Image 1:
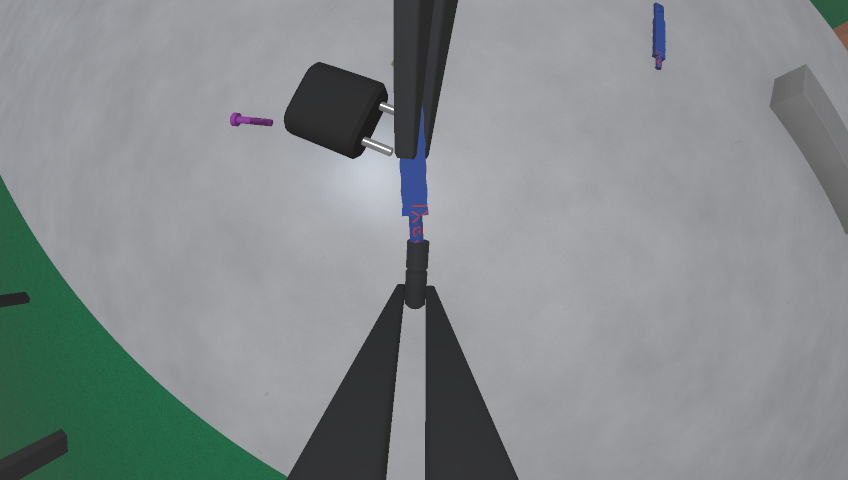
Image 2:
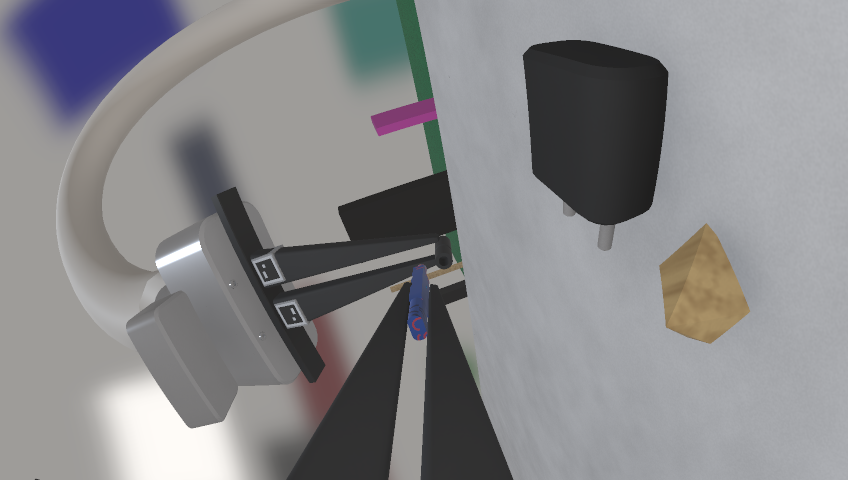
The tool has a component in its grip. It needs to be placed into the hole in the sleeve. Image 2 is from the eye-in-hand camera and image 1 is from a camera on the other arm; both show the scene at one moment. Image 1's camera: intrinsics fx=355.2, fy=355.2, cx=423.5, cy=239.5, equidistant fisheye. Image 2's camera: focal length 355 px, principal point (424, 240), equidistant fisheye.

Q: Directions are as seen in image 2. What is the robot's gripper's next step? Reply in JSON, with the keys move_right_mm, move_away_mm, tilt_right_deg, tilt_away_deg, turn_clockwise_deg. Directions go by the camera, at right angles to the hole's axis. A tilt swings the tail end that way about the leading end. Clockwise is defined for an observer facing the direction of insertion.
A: {"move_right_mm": 9.2, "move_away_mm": -2.8, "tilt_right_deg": -1, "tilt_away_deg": 7, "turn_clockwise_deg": 0}
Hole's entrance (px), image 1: (418, 241)
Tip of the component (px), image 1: (416, 241)
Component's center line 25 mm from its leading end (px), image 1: (412, 160)
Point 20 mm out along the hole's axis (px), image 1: (421, 181)
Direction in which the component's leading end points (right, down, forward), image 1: [0.05, 0.98, 0.17]
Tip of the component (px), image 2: (421, 268)
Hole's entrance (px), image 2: (443, 261)
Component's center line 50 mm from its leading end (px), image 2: (418, 321)
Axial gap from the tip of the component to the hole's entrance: 2.1 mm
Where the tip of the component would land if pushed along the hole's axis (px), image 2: (421, 267)
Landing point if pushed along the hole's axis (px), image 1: (416, 248)
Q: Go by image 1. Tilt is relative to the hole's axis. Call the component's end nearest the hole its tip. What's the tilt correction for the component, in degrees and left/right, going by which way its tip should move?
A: 5.9° left
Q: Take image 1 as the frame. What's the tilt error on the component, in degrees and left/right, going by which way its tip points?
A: 5.9° right
